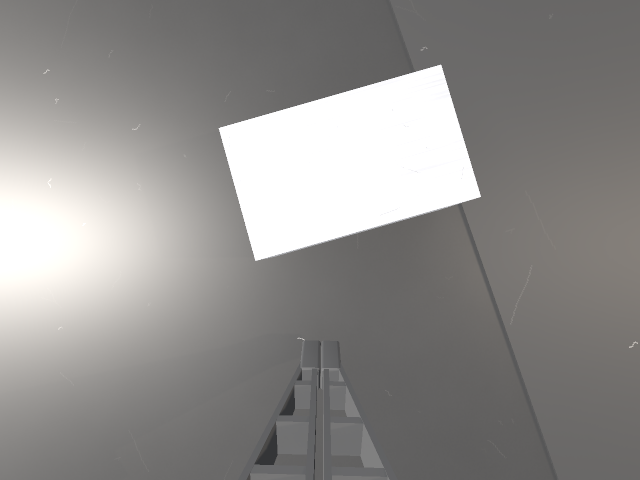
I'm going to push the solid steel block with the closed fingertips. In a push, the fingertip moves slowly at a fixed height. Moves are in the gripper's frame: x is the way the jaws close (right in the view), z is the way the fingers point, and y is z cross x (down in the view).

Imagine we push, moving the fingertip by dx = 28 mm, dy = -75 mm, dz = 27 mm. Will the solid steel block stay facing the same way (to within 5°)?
No.

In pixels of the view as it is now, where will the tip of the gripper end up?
[394, 146]

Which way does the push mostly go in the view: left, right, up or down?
up

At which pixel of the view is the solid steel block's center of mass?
[344, 175]

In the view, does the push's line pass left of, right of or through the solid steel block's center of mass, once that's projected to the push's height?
Right of it

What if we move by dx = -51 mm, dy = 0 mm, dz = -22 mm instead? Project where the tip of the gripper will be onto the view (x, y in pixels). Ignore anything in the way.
[158, 394]

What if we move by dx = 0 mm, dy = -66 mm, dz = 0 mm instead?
[323, 175]

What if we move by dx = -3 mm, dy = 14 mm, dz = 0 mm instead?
[312, 377]
